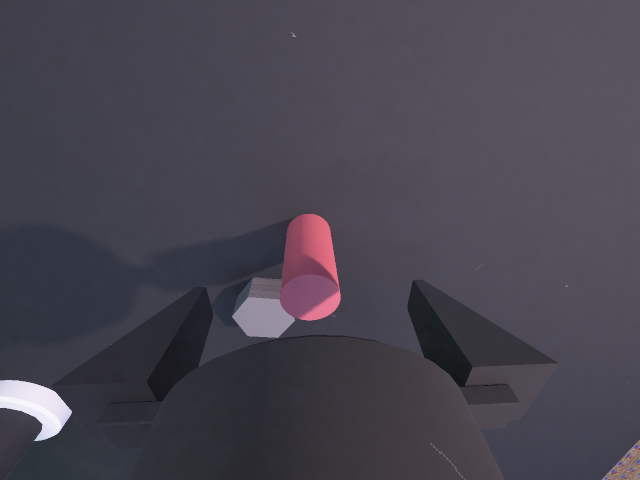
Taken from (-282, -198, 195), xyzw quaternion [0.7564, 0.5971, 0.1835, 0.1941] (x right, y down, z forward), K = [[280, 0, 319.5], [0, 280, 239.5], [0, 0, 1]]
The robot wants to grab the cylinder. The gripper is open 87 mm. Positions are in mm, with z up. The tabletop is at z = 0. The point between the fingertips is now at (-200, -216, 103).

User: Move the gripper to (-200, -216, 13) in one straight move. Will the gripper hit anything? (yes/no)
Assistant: yes

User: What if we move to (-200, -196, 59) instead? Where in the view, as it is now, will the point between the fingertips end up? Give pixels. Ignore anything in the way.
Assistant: (342, 237)

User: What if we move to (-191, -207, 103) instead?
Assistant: (333, 307)
